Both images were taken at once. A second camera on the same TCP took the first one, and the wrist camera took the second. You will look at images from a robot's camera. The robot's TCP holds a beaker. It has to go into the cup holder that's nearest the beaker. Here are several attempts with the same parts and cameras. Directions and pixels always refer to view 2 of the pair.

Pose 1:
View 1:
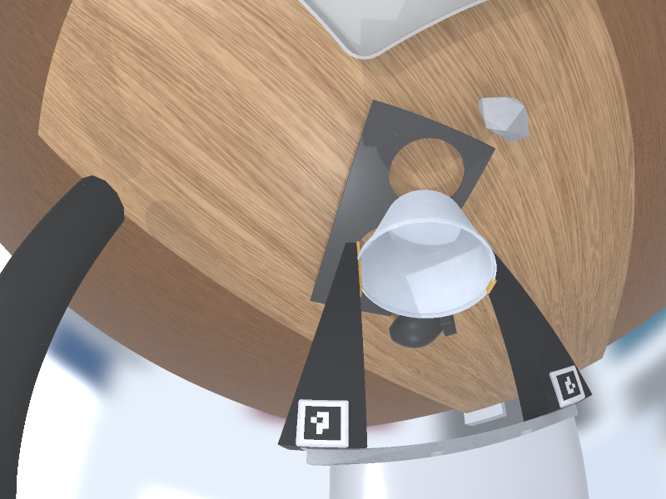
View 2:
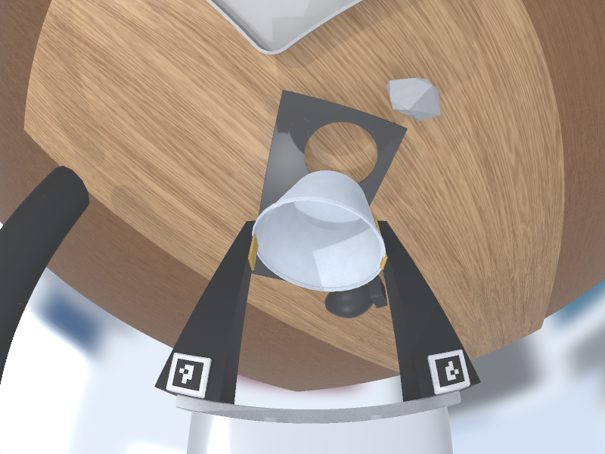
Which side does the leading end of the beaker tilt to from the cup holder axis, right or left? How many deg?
right, 9°
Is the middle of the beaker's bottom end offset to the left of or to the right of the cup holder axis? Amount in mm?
left, 12.0 mm
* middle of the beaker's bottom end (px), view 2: [328, 202]
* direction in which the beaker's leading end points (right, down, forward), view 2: [0.22, -0.70, 0.68]
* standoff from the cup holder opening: 47.7 mm

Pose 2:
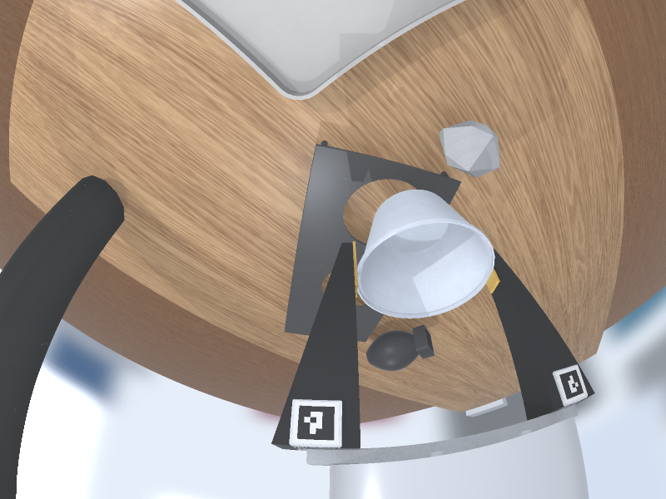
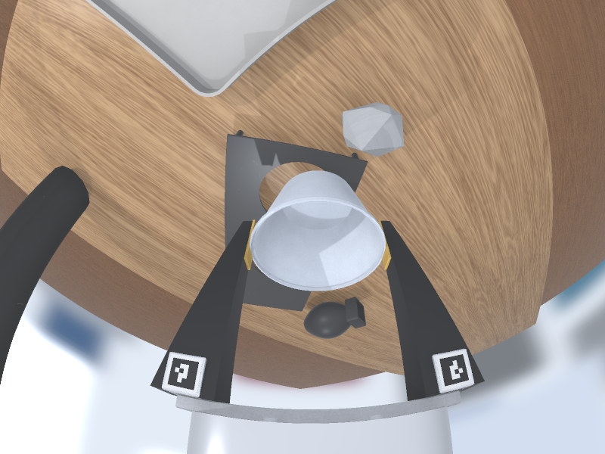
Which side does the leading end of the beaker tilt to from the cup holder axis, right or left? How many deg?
right, 1°
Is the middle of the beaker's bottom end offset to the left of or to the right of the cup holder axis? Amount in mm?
right, 14.0 mm
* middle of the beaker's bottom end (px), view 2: [317, 202]
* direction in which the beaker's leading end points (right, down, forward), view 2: [0.03, -0.70, 0.71]
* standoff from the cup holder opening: 19.5 mm

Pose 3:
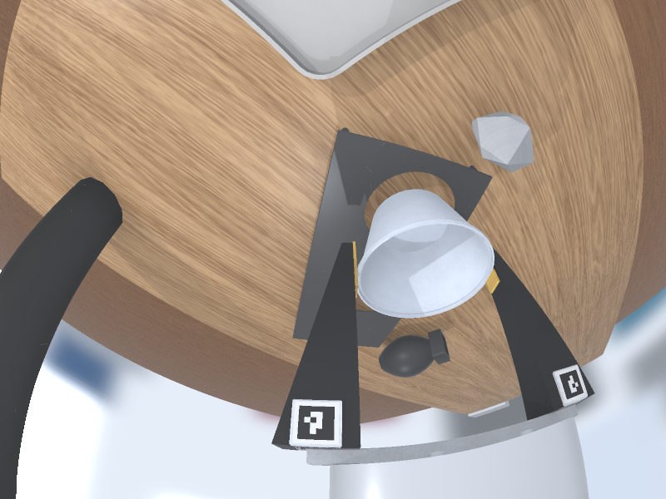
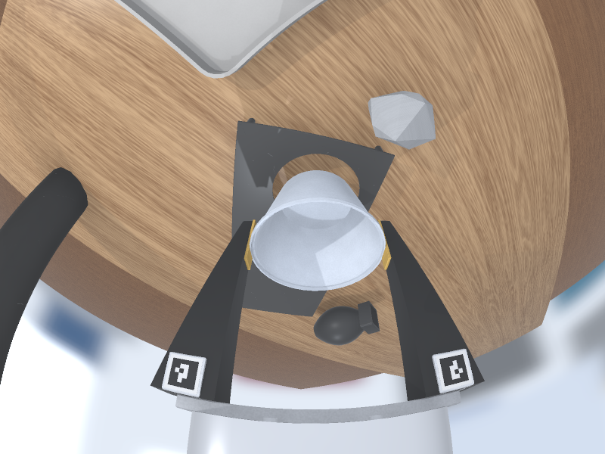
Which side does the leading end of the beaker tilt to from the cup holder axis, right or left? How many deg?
0°
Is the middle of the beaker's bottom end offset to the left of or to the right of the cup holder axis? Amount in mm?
left, 0.2 mm
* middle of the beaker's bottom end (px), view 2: [316, 202]
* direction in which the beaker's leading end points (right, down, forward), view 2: [0.02, -0.71, 0.70]
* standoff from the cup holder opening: 4.2 mm
